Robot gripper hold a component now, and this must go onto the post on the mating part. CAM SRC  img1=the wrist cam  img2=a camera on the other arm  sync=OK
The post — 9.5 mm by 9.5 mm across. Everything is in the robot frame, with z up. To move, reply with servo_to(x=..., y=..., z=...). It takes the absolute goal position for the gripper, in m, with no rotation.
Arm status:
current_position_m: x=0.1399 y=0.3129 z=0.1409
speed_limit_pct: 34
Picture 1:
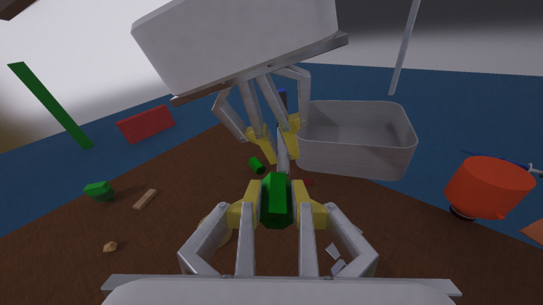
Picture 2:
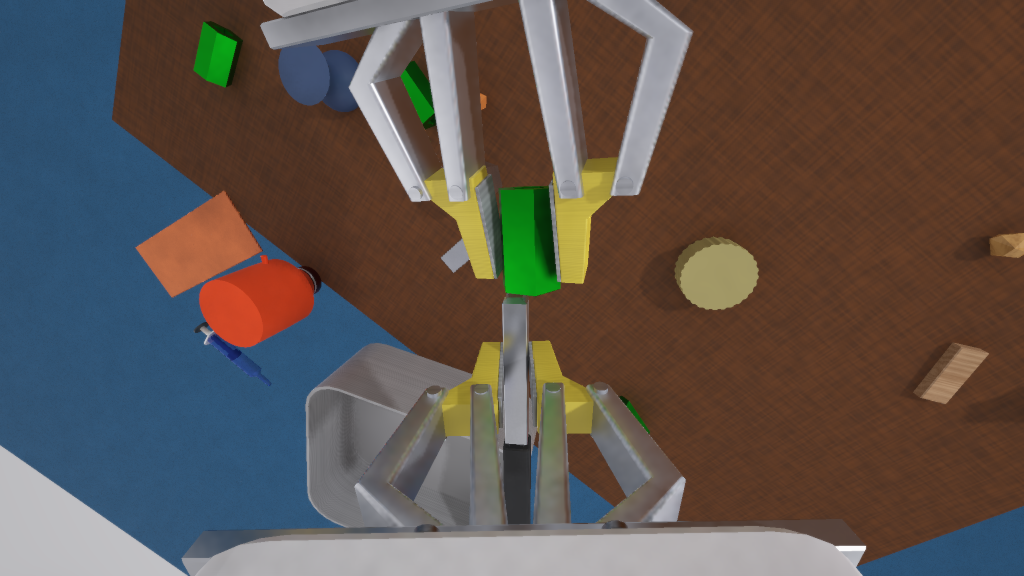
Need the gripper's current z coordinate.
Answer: 0.1409 m
